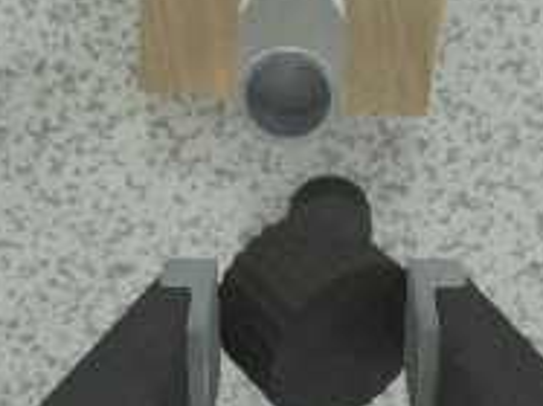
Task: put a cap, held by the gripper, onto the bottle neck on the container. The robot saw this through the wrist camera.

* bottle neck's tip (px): (288, 98)
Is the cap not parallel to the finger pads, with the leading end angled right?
no
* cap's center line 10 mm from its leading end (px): (328, 326)
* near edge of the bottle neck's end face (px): (290, 48)
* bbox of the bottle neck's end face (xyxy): [235, 48, 340, 146]
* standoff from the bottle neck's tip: 51.6 mm
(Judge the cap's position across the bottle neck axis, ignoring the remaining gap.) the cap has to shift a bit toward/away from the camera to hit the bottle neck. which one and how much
toward, 10.3 mm
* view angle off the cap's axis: 48°
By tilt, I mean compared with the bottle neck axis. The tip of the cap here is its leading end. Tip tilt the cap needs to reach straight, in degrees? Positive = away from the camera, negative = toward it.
+6°
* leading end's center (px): (289, 289)
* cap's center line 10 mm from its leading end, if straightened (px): (288, 325)
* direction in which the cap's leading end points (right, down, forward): [-0.55, -0.46, 0.70]
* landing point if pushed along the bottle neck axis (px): (293, 151)
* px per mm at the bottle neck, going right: 5.6
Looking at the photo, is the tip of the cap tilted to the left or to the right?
To the left.
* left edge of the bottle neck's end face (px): (235, 96)
